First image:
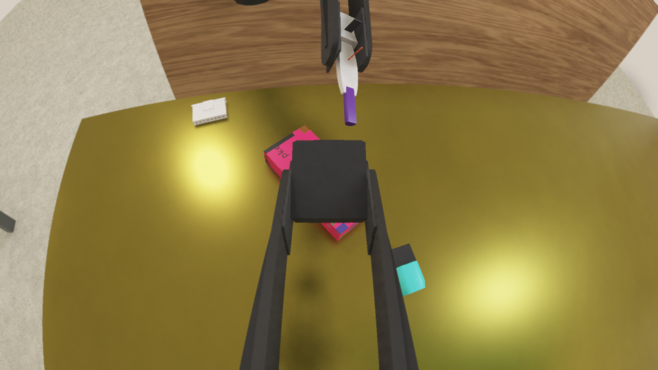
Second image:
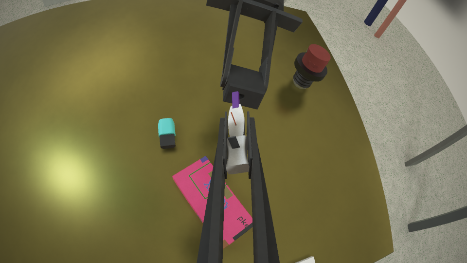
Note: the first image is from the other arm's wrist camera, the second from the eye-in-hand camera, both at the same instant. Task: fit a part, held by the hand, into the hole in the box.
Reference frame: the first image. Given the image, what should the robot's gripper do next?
Turn the part 31.6° clockwise, as seen from its tail end. Move the part 6 mm left and 6 mm away from the camera. Then slide it straight in.
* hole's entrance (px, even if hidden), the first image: (336, 145)
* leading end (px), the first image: (350, 123)
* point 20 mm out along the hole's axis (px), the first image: (335, 101)
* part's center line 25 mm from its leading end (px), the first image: (347, 71)
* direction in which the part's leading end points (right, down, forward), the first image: [0.03, 0.97, -0.24]
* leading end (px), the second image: (235, 93)
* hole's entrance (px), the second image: (240, 96)
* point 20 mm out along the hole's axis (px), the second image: (241, 114)
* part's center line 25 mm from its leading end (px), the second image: (236, 119)
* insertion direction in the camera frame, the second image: [0.01, -0.72, 0.69]
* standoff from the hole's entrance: 7 mm
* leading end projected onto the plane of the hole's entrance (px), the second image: (235, 87)
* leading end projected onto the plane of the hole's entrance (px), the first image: (351, 140)
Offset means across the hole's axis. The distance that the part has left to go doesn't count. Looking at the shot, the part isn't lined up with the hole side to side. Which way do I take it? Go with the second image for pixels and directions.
Right
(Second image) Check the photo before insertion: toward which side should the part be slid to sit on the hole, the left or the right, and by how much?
The right, 3 mm
